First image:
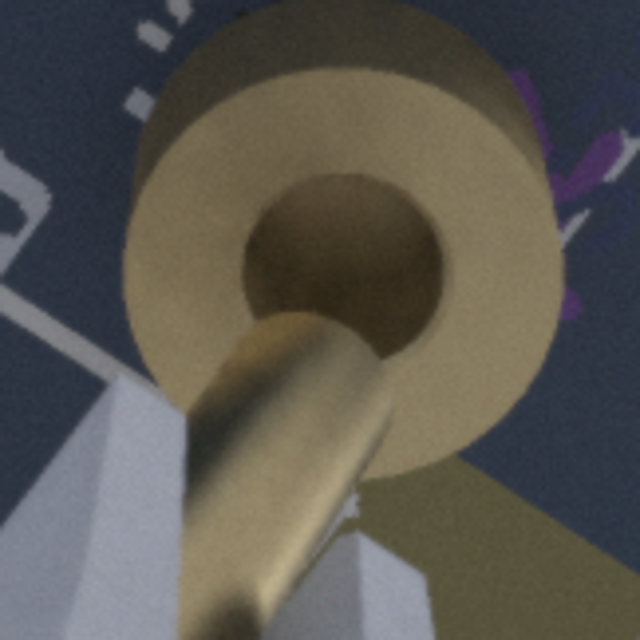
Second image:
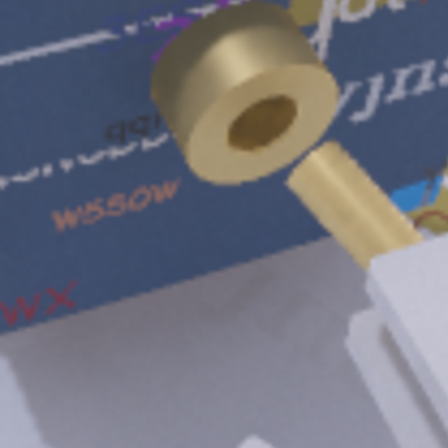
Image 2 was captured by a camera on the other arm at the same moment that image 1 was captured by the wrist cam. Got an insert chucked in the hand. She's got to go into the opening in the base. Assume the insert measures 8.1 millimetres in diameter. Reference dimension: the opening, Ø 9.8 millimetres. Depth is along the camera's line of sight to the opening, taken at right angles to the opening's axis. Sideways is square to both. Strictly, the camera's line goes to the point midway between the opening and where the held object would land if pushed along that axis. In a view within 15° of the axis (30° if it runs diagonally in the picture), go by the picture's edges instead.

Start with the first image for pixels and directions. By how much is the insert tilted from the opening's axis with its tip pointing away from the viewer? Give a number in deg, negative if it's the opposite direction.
-7
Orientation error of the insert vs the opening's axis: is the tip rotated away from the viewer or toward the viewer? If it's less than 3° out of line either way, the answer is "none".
Toward
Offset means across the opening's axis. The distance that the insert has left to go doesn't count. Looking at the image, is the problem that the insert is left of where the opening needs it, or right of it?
It's left of it.
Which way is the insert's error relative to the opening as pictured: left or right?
Left
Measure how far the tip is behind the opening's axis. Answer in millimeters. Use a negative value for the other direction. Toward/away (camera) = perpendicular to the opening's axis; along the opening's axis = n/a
2.5
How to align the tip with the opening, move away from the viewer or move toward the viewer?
Toward
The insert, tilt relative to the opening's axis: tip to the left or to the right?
Right
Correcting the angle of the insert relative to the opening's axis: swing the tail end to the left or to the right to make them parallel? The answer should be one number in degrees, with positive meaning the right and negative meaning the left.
20
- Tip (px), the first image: (311, 389)
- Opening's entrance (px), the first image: (343, 277)
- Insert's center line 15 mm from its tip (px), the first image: (195, 563)
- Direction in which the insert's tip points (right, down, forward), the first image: [0.38, -0.34, 0.86]
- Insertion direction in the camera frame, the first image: [0.04, -0.23, 0.97]
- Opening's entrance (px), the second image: (263, 125)
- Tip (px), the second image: (311, 162)
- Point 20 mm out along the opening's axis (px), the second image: (335, 245)
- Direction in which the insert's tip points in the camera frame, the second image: [-0.60, -0.70, 0.37]
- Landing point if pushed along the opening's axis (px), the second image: (284, 119)
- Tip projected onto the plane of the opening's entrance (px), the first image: (310, 326)
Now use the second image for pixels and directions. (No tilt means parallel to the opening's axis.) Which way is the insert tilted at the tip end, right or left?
Left
